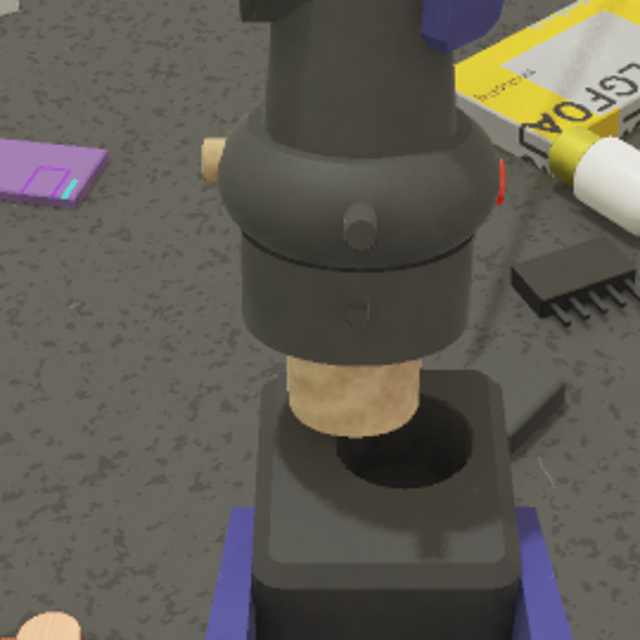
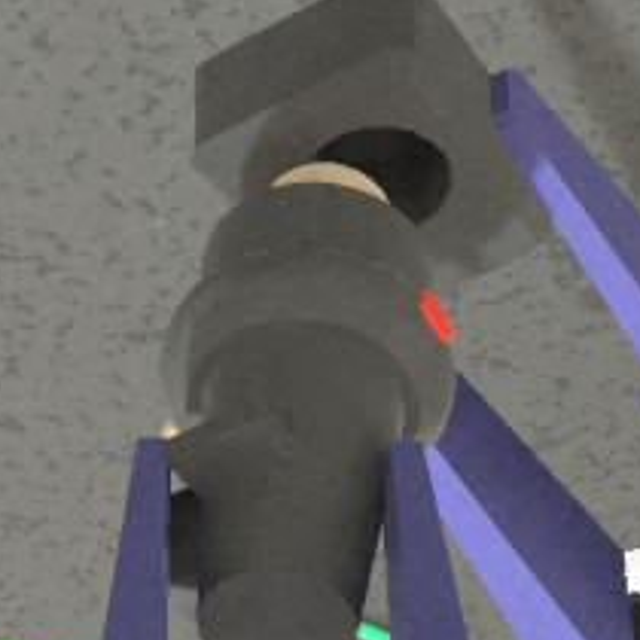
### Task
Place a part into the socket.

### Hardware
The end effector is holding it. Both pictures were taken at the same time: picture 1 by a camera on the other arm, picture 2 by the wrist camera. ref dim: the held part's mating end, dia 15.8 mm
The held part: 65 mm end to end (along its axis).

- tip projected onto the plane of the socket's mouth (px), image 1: (353, 428)
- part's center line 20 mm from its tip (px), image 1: (356, 251)
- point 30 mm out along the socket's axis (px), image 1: (411, 233)
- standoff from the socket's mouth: 3.8 mm
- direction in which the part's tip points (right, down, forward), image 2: [0.09, -0.67, 0.73]
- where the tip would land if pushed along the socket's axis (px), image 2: (324, 194)
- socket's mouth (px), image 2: (377, 183)
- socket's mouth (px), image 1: (403, 438)
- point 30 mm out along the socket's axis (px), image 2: (389, 378)
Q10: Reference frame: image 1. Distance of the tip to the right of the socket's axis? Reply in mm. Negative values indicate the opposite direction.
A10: -6.2
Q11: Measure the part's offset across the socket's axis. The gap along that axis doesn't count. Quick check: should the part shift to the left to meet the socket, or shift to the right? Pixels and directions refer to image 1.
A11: It should shift to the right.
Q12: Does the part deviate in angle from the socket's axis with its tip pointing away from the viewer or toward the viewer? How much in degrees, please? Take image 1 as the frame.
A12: 11° toward
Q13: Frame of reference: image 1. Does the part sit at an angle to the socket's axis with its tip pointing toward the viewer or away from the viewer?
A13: toward
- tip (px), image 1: (353, 404)
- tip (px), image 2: (325, 217)
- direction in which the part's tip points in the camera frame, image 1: [-0.01, 0.80, 0.59]
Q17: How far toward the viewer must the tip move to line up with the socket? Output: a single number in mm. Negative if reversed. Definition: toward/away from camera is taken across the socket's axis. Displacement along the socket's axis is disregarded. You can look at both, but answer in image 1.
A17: 1.7
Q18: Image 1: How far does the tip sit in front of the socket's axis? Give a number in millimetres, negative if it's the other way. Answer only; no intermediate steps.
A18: -1.7
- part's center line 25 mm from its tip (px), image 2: (309, 351)
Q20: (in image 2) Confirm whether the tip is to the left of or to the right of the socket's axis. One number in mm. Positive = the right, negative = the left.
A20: -6.3
